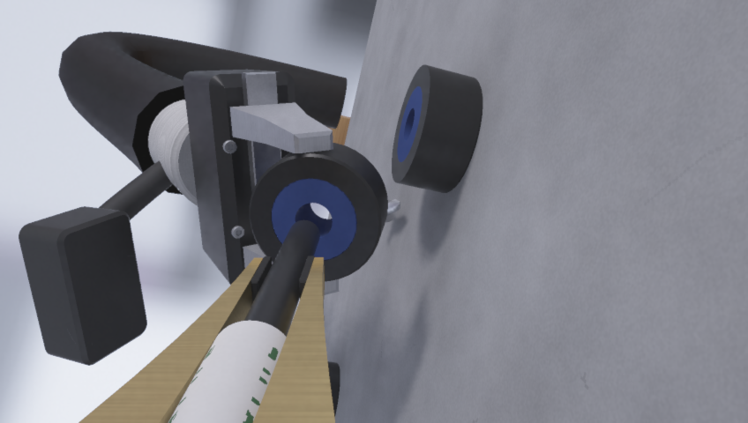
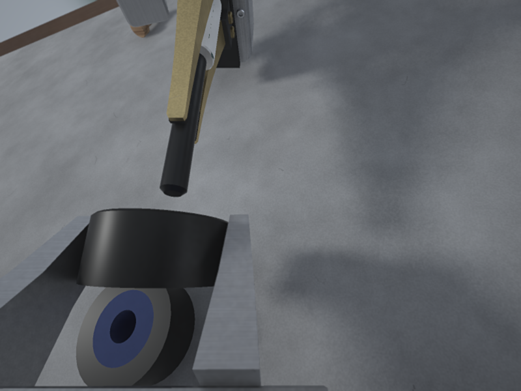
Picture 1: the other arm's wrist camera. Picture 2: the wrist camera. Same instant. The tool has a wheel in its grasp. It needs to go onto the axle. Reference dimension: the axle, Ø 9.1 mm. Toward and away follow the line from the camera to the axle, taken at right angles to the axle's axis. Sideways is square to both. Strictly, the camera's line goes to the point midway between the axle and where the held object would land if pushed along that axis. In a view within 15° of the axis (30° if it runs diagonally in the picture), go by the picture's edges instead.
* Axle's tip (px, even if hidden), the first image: x=305, y=232
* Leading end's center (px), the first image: x=313, y=221
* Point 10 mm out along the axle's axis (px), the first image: x=310, y=221
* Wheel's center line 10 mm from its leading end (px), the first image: x=320, y=210
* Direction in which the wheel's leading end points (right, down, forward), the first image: [-0.14, 0.32, -0.94]
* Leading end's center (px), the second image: x=168, y=222
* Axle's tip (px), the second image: x=172, y=193
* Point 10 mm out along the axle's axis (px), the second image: x=168, y=221
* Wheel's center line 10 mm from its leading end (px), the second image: x=164, y=252
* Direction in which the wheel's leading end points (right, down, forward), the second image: [0.03, -0.96, 0.27]
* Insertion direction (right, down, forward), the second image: [0.02, -0.93, 0.37]
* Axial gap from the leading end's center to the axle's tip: 9.7 mm
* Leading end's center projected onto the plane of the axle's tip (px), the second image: x=173, y=195
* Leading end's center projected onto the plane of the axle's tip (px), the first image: x=309, y=231

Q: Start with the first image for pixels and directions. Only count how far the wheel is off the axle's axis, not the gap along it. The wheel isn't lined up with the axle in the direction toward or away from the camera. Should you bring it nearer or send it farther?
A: Farther

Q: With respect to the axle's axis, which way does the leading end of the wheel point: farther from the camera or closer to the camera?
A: Farther

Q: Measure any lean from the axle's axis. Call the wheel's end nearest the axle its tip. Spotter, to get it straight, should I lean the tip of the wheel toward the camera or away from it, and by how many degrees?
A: Toward the camera, 3°

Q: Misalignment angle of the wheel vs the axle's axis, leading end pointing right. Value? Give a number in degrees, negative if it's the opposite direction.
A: -6

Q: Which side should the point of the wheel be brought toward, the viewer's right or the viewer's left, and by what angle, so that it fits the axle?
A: The viewer's right, 6°

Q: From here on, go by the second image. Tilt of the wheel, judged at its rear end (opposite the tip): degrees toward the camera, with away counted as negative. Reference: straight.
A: -6°

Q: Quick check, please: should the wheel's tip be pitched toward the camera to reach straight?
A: No

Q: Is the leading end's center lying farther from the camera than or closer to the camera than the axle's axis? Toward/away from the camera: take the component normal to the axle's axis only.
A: Farther

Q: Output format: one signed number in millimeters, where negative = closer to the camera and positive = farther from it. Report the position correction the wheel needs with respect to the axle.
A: -1.2
